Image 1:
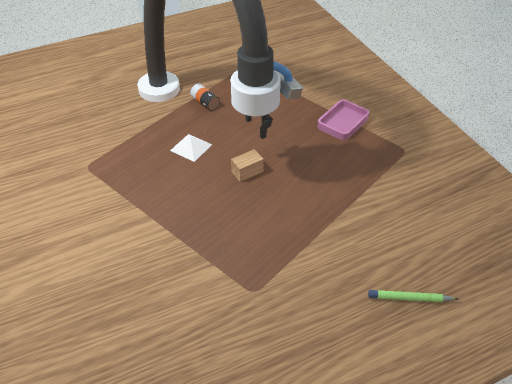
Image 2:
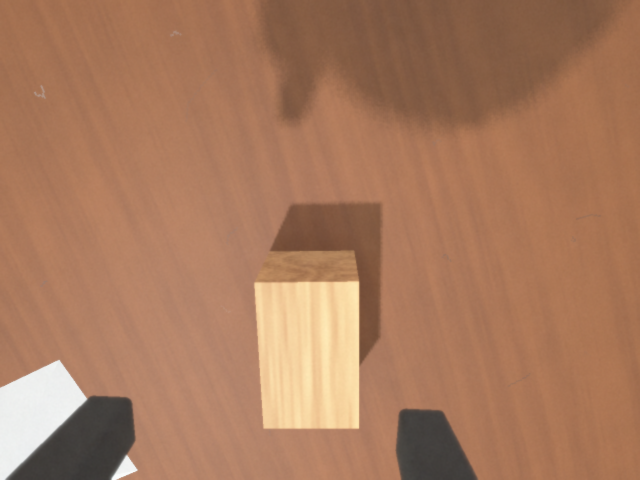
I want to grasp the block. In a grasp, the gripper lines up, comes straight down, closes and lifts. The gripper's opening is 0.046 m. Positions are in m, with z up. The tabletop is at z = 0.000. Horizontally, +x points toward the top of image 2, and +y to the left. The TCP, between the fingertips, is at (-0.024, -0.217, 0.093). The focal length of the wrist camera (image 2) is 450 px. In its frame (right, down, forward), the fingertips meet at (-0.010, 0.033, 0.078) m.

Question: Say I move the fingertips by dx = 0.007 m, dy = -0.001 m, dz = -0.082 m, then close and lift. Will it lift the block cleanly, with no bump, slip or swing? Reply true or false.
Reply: false

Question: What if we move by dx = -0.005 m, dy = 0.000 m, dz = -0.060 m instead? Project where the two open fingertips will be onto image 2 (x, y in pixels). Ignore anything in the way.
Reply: (219, 308) and (369, 313)

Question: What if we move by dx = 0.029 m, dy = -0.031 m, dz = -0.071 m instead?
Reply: (321, 194) and (471, 199)

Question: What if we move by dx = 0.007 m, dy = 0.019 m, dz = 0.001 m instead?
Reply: (16, 385) and (286, 396)
